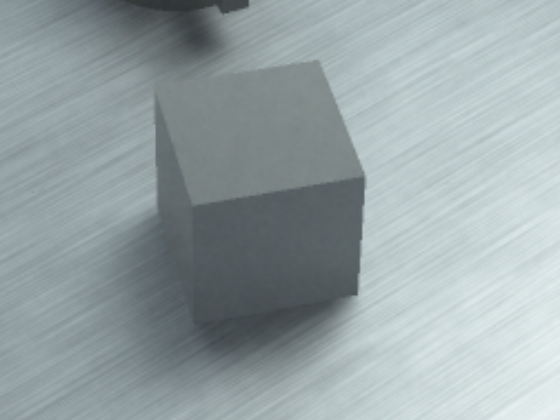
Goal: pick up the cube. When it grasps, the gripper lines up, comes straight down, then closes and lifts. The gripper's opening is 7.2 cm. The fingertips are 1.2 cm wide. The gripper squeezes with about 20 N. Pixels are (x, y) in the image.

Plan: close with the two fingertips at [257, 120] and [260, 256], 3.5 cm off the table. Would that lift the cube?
Yes.
